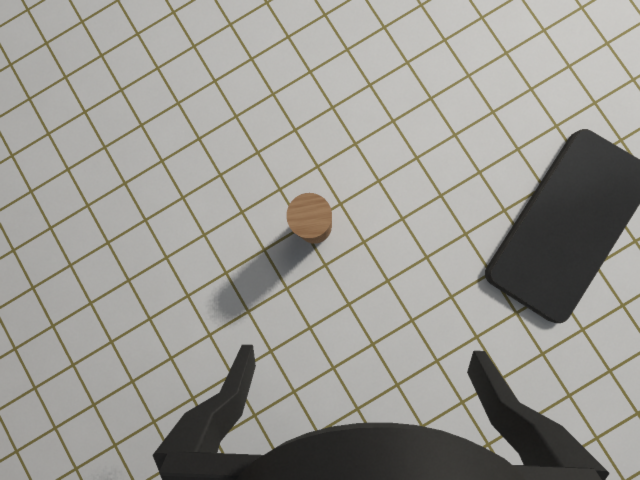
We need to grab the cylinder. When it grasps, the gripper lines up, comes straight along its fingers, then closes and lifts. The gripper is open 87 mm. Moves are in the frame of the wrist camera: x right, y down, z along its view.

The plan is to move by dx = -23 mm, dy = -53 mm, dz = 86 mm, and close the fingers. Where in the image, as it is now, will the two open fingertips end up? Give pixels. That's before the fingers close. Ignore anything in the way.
[246, 232] and [374, 233]

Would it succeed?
Yes
